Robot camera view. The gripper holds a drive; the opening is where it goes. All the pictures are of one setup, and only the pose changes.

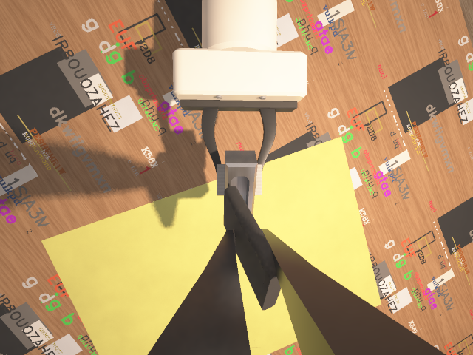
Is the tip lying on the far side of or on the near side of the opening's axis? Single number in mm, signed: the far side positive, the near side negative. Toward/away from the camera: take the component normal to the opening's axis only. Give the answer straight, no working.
-1.4

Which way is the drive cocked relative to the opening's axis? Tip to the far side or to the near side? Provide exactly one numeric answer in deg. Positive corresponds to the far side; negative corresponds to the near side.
-9

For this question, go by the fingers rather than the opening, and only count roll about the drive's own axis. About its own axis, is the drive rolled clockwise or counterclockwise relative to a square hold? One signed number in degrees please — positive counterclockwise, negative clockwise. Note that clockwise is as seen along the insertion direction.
-1
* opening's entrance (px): (239, 202)
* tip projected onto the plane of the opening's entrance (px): (229, 201)
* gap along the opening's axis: 7.5 mm

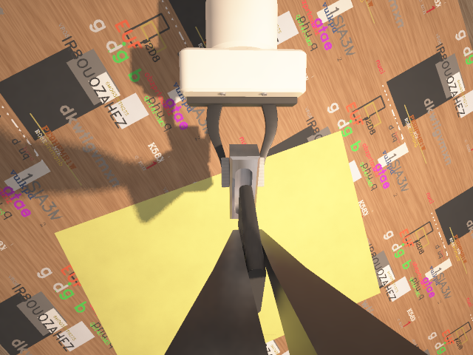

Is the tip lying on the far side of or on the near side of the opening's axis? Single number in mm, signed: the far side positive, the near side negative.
0.0

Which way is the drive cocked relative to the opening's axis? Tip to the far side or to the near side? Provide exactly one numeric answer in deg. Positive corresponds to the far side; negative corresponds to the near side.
0

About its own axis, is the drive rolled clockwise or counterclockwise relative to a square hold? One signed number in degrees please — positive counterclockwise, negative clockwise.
0
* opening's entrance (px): (243, 193)
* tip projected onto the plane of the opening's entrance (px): (243, 193)
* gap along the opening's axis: 19.5 mm

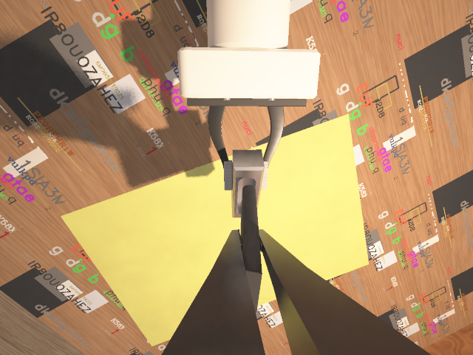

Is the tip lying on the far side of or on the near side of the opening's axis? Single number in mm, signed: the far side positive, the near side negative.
-7.3

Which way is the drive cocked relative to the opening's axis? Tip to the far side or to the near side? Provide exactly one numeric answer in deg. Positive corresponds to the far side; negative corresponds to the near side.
12

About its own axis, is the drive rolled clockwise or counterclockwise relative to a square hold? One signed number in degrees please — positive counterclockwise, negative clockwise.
0
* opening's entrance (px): (245, 197)
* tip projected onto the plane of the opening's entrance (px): (246, 192)
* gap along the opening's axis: 16.4 mm

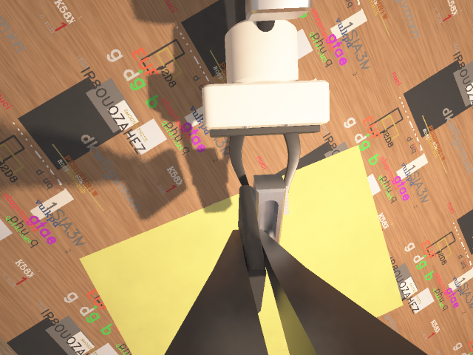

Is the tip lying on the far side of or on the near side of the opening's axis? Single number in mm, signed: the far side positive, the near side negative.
-25.1

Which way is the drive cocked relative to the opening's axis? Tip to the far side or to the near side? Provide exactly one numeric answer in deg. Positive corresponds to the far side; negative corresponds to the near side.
0

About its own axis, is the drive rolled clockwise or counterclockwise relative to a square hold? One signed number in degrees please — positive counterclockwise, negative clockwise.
0
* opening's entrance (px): (268, 222)
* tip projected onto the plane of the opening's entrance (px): (244, 205)
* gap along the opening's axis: 3.3 mm

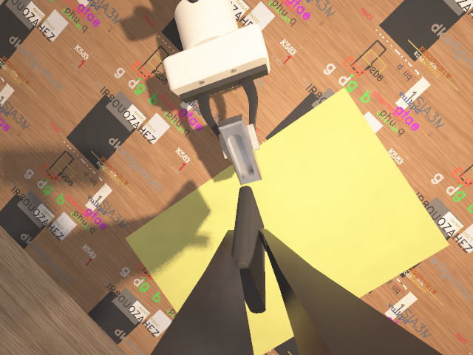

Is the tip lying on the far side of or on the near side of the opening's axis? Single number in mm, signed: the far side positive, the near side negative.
14.7

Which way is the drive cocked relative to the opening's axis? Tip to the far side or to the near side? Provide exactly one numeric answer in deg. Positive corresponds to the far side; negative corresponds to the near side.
-1

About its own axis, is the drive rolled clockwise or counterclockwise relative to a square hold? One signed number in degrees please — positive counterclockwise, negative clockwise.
18
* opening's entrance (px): (241, 157)
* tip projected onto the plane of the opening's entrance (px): (250, 170)
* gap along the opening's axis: 65.2 mm

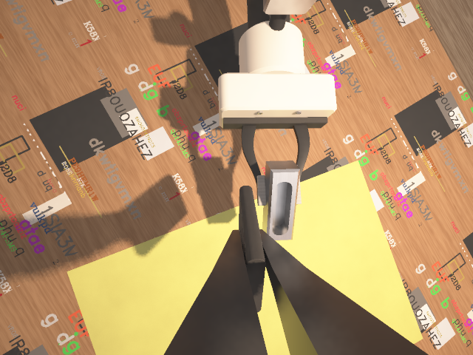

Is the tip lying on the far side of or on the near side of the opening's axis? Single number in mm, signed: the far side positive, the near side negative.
-14.1

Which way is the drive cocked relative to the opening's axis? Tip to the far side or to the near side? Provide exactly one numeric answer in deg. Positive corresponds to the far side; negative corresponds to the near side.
-6

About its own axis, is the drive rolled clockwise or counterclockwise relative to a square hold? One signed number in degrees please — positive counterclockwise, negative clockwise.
0
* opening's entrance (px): (281, 209)
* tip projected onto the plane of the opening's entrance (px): (244, 207)
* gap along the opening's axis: 4.2 mm

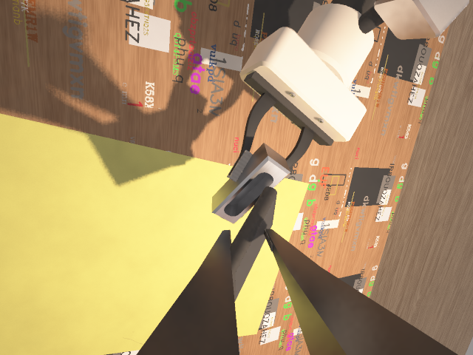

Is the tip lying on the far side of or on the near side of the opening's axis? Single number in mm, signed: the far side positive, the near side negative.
10.9

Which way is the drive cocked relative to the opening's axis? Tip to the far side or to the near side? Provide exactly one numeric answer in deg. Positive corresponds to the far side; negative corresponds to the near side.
-2

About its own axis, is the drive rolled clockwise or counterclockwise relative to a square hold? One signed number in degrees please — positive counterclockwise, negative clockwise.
3
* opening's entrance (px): (247, 195)
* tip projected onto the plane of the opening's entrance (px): (267, 202)
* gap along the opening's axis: 6.3 mm

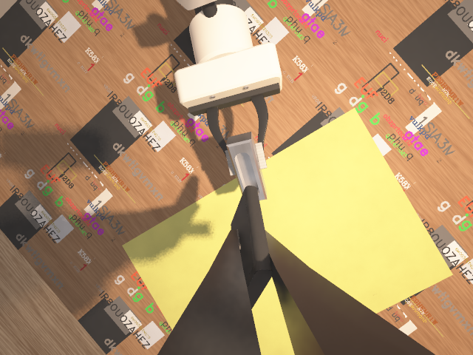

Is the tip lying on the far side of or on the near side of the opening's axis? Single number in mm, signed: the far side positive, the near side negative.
0.8

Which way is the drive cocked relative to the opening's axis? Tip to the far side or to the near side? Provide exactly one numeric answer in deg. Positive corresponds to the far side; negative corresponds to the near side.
-5

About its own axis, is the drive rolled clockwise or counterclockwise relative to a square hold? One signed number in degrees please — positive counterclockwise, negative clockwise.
-15
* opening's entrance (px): (247, 176)
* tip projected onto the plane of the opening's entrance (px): (245, 176)
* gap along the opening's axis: 51.3 mm
